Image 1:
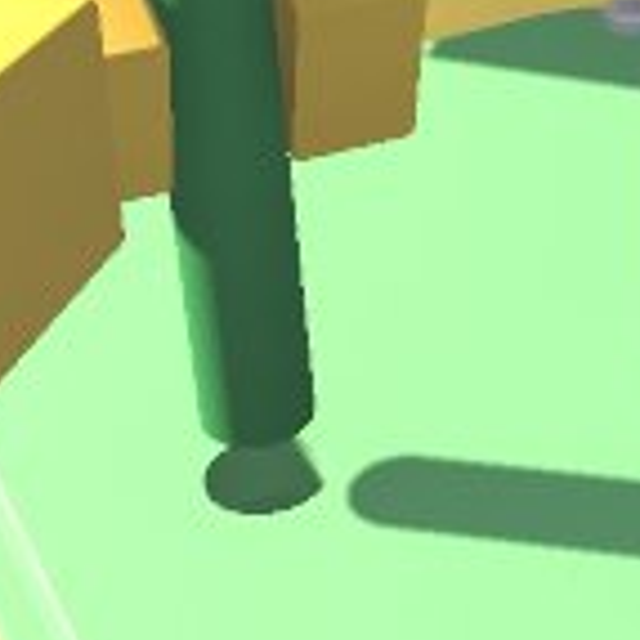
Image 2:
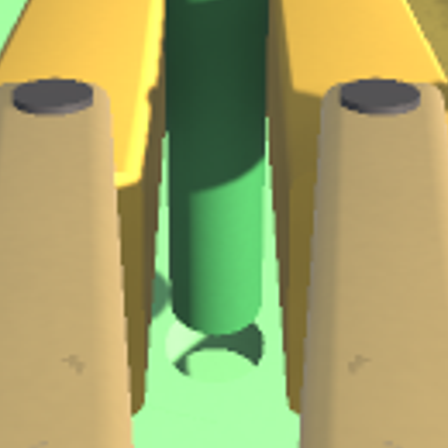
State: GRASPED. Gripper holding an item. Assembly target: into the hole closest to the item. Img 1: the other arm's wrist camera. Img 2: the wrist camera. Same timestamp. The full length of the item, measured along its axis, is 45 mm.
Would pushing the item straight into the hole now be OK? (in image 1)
Yes. It's lined up and straight, so push it straight in.
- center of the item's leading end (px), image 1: [257, 412]
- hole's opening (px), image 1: [266, 474]
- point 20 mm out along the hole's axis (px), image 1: [238, 249]
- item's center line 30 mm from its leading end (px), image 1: [214, 52]
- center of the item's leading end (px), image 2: [216, 300]
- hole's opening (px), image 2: [214, 344]
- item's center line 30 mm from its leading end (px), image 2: [216, 36]
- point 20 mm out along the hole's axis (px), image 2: [215, 183]
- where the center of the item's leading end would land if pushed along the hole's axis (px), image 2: [215, 344]
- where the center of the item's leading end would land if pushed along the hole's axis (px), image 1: [265, 474]
